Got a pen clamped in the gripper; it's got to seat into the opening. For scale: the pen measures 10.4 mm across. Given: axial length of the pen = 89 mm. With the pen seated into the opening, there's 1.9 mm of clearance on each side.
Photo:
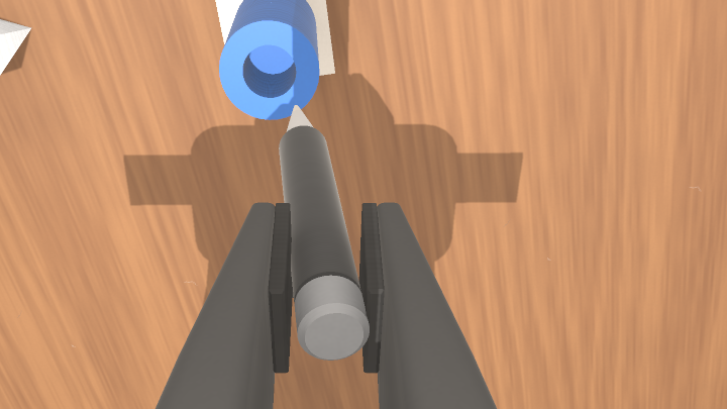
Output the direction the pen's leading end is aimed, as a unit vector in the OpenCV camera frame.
[-0.10, -0.53, 0.84]

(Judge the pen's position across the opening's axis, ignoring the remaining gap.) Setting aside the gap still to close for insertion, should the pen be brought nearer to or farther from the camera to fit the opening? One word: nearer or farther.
nearer

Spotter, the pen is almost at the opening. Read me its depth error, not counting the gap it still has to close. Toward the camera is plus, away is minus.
-1.8 mm

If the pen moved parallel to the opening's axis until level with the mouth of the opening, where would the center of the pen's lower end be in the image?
[296, 81]

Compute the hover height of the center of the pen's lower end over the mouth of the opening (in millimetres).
21.5

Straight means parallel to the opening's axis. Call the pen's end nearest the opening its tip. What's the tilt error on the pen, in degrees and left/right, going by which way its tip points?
4° left

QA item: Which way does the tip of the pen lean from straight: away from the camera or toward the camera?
The tip leans 2° toward the camera.

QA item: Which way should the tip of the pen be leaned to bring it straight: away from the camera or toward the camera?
The tip should be leaned 2° away from the camera.

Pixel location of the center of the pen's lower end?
[296, 106]

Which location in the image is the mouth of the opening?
[269, 71]

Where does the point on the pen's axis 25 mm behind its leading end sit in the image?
[303, 149]

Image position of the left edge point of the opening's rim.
[242, 69]
